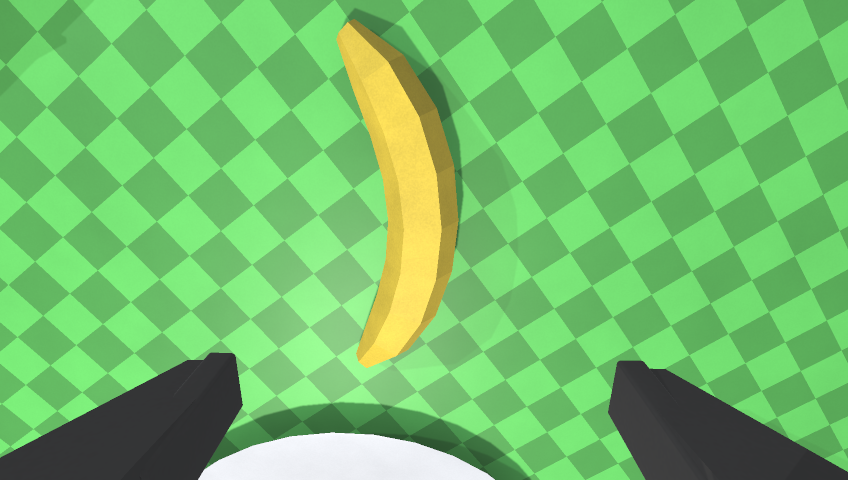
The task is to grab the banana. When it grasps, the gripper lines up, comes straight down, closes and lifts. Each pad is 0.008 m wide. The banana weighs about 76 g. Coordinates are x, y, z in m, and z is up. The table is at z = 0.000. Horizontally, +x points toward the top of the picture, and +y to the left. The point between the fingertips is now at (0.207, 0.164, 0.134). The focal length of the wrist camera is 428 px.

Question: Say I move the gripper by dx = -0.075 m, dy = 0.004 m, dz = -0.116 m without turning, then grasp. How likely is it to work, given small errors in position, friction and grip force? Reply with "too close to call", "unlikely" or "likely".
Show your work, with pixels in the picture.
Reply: Open fingertips: (353, 360) and (486, 362)
Their height above the table: 0.018 m
Way in: clear.
The fingers overlap it by 0.002 m from their tips.
They meet a corner or a slope.
That's too steep for friction to hold.
Answer: unlikely
